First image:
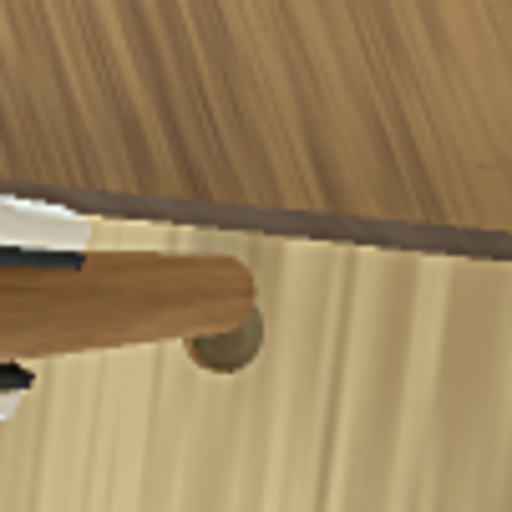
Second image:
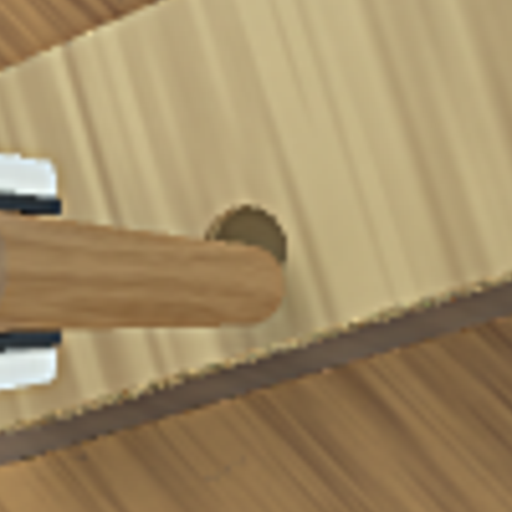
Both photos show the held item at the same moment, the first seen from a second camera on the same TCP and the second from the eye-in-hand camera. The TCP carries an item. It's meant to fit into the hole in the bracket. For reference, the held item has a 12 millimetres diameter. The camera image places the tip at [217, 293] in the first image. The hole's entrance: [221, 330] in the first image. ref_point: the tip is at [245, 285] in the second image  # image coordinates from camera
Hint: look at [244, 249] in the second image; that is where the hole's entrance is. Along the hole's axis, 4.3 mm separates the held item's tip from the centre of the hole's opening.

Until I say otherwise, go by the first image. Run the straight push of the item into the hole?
Not yet. Shift the item 5.6 mm down in the image and 0.9 mm away from the camera. Then guide it straight in.
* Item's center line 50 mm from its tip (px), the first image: [76, 301]
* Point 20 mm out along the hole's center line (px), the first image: [174, 332]
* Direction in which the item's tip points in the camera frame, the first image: [0.43, -0.03, 0.90]
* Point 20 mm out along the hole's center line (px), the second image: [198, 246]
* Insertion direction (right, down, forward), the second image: [0.44, 0.01, 0.90]
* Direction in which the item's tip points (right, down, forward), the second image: [0.45, 0.03, 0.89]
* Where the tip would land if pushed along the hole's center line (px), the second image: [255, 285]
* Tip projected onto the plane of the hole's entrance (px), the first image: [226, 293]
